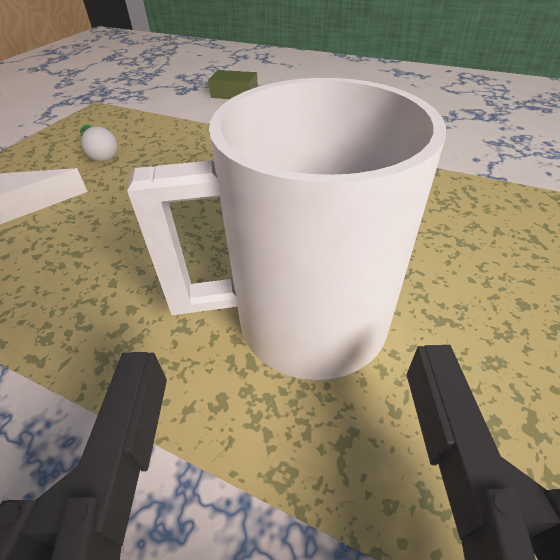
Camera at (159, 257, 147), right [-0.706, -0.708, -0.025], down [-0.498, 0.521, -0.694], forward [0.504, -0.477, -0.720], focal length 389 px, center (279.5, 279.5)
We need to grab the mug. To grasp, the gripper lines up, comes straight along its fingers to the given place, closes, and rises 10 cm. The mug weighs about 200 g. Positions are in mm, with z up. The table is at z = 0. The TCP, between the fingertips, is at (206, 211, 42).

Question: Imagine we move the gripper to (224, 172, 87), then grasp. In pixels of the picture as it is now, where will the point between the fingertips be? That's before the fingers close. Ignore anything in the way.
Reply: (333, 163)

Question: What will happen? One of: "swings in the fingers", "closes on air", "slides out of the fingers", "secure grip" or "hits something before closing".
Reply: secure grip
